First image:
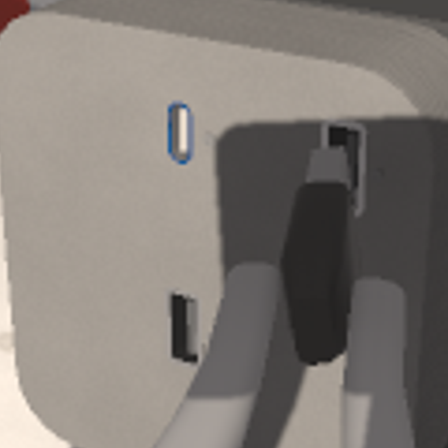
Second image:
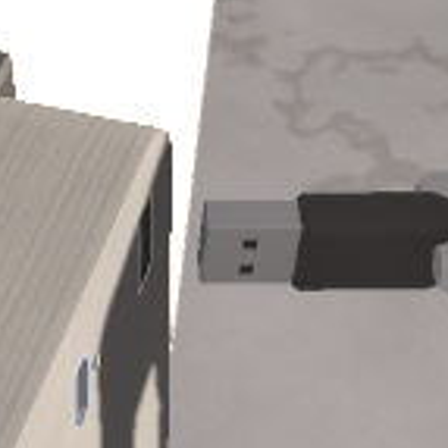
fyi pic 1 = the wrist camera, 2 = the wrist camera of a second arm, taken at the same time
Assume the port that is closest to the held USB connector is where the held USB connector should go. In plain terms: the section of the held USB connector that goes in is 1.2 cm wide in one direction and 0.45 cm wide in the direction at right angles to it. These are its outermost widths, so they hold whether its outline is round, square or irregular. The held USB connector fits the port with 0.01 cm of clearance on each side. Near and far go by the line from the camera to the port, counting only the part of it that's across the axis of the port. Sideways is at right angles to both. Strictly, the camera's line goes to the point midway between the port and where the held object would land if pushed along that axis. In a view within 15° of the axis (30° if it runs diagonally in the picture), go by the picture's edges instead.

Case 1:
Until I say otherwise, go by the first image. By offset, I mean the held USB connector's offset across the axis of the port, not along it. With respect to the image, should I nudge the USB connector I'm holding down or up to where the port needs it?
up
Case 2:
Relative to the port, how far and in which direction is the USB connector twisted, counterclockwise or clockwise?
It's twisted 9° counterclockwise.
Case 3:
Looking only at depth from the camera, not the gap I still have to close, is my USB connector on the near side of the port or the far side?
It's on the near side.
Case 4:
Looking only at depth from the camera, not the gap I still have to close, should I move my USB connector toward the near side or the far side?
Toward the far side.
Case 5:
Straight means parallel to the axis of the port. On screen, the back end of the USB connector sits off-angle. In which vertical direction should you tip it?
Up
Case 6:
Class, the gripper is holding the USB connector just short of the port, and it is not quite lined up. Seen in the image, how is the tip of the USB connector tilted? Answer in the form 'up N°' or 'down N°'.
up 17°
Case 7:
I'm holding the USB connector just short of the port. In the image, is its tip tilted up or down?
Up
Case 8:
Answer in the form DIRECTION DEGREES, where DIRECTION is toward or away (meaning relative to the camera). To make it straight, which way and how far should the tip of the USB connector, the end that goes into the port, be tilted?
toward 12
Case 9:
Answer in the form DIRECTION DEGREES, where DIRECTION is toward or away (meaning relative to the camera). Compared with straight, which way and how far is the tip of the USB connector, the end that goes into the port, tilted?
away 12
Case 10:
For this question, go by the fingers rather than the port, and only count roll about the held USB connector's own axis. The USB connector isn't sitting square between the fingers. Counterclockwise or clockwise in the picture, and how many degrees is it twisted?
Counterclockwise, 14°
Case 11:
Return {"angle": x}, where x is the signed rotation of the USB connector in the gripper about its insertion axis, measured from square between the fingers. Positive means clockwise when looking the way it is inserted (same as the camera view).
{"angle": -14}
